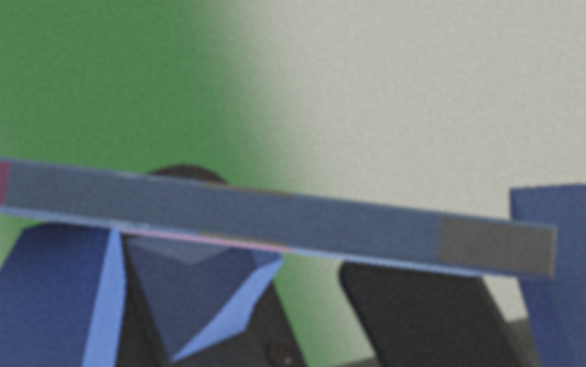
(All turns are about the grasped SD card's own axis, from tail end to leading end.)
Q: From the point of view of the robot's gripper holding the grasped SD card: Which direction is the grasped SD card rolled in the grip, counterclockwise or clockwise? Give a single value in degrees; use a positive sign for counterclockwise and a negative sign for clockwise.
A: -11
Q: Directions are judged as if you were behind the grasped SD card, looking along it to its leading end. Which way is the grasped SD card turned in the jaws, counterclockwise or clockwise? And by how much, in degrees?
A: Clockwise, 11 degrees
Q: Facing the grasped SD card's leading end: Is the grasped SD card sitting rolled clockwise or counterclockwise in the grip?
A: Counterclockwise
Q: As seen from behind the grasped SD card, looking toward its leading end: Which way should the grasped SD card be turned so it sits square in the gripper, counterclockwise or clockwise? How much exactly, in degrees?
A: Counterclockwise, 11 degrees
